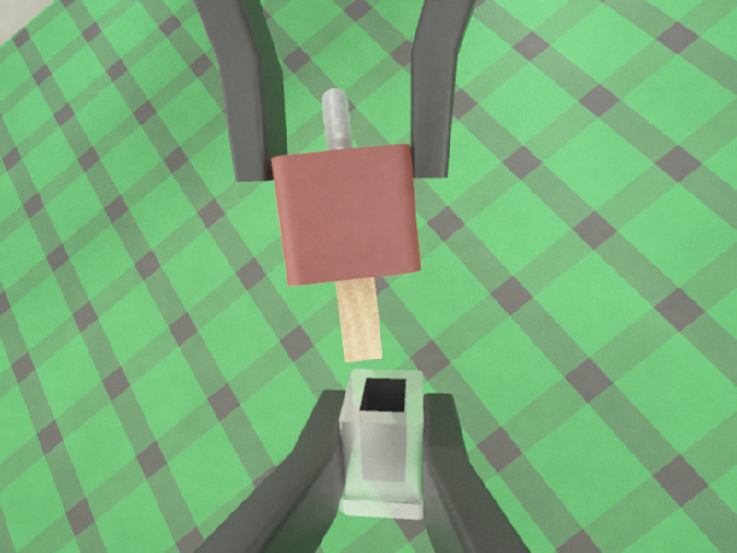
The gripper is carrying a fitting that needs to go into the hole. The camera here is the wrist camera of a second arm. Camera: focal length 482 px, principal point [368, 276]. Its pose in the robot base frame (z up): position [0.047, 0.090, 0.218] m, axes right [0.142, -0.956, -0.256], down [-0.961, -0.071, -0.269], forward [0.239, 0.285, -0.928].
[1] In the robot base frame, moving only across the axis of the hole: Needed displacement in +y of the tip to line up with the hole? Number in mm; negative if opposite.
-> -6.7

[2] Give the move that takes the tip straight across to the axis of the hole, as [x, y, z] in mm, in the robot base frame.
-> [-1.6, -6.7, 2.2]

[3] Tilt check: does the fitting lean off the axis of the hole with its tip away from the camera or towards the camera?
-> Towards

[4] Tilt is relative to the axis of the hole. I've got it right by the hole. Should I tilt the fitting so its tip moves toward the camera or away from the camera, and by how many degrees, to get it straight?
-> Tip away from the camera, 13.3°
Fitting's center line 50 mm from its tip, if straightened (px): [354, 172]

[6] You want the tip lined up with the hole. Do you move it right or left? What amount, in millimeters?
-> Right, 5.6 mm
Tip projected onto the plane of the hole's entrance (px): [364, 385]

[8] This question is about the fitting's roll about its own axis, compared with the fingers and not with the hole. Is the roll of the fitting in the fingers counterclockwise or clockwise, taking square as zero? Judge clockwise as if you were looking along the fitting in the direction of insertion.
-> Counterclockwise
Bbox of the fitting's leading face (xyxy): [345, 345, 381, 362]
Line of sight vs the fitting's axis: 74.0 degrees

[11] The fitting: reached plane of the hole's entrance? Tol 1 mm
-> No
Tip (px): [362, 353]

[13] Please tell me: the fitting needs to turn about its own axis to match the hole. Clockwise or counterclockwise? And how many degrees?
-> Clockwise, 10.0 degrees

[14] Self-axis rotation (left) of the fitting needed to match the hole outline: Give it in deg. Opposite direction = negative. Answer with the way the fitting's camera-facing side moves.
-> 10.0
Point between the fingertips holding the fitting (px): [344, 178]

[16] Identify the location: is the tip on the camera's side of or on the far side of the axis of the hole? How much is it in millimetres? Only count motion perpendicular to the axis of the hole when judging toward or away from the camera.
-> Far side, 4.6 mm

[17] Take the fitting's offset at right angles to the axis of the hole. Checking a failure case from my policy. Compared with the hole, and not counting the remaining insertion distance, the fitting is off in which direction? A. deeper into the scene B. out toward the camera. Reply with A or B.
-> A
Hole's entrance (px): [384, 393]
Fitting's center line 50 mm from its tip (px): [342, 172]

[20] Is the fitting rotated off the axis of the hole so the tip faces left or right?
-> Right

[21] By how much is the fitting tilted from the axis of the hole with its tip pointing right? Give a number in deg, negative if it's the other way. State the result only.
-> 4.0
